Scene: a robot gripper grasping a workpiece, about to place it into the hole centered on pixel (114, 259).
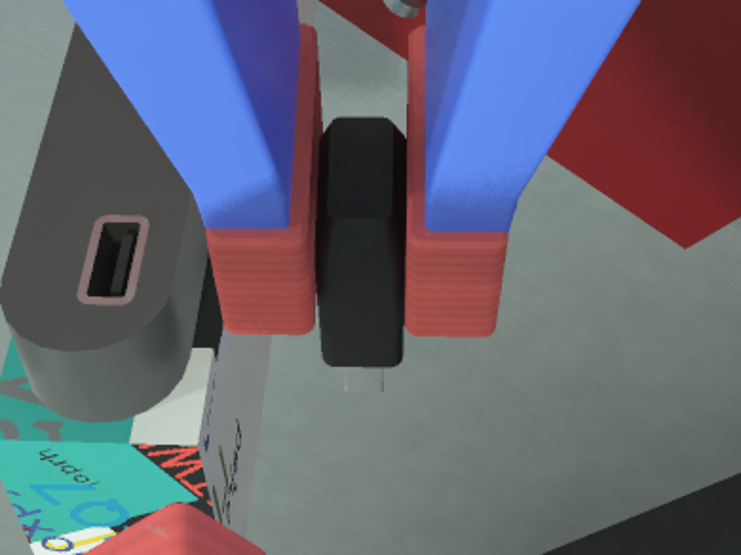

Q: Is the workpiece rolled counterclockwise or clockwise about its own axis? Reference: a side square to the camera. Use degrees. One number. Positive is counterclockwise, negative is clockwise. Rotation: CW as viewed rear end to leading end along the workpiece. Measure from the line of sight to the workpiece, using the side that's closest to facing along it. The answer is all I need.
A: -2.5
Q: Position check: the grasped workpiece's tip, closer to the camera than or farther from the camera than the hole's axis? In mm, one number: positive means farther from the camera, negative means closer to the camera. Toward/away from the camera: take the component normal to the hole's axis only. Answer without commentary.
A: -23
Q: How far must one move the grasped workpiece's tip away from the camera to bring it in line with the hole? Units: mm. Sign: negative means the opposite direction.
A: 23
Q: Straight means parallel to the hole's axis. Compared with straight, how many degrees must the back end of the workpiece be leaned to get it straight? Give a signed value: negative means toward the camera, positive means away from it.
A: +9.4°
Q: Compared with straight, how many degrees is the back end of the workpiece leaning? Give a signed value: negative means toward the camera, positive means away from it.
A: -9.4°
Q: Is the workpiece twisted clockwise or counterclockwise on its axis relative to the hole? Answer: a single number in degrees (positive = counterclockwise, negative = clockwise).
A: 2.2
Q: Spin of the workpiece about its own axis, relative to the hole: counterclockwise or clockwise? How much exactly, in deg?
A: 2.2° counterclockwise
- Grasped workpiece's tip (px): (365, 348)
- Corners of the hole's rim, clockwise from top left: (103, 221), (141, 222), (124, 297), (85, 296)
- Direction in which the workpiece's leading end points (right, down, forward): [-0.01, 0.52, 0.85]
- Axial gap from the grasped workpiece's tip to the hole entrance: 2 mm
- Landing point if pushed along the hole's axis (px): (366, 358)
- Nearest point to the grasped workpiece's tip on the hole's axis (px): (111, 248)
